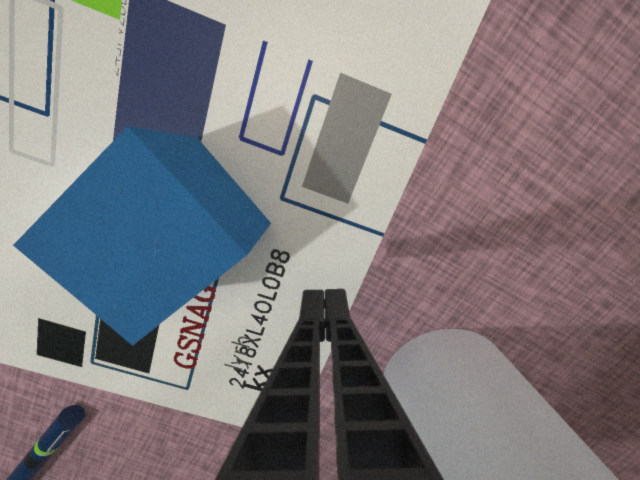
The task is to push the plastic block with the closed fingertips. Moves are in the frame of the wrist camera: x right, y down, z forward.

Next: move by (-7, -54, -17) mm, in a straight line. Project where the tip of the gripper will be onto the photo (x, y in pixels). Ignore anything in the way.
(306, 173)

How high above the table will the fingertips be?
49 mm

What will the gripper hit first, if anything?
Nothing

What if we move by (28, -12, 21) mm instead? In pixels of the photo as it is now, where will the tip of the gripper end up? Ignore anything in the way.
(375, 267)

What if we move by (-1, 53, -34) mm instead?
(322, 479)

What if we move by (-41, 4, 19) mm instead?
(246, 298)
